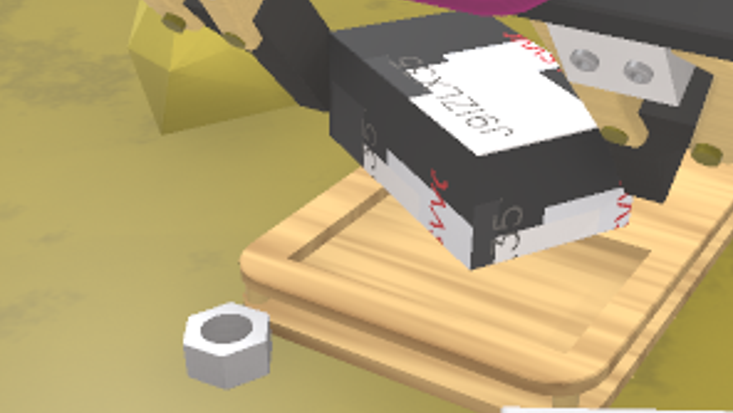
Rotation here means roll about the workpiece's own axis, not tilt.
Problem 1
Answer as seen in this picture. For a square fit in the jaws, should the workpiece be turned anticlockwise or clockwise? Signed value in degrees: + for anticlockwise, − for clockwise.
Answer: 29
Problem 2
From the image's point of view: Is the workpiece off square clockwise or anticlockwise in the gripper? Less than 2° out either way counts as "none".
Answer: clockwise
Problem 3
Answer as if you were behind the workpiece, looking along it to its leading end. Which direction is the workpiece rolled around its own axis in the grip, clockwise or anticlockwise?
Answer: clockwise
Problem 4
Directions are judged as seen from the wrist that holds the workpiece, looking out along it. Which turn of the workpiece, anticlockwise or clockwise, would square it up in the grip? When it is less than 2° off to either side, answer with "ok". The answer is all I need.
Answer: anticlockwise
